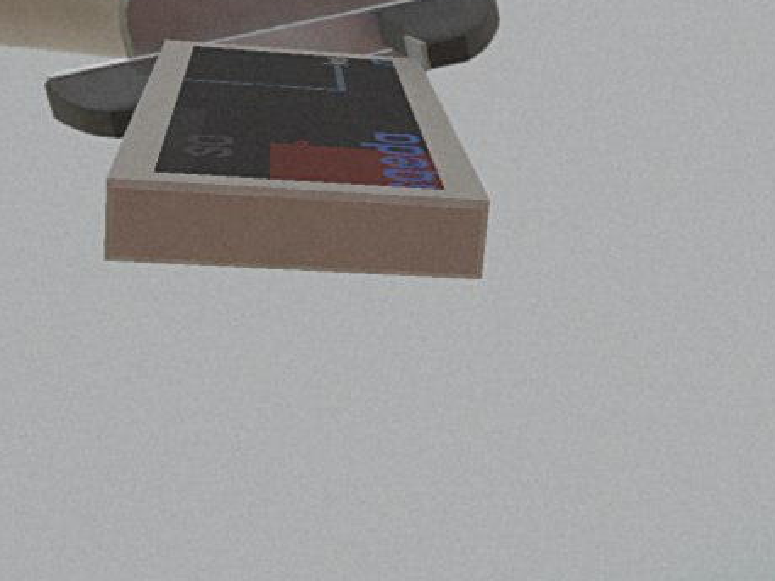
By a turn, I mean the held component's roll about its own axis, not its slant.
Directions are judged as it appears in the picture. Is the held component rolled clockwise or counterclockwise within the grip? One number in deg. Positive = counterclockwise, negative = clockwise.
-16

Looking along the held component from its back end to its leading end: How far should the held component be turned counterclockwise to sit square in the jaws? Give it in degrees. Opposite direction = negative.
-16
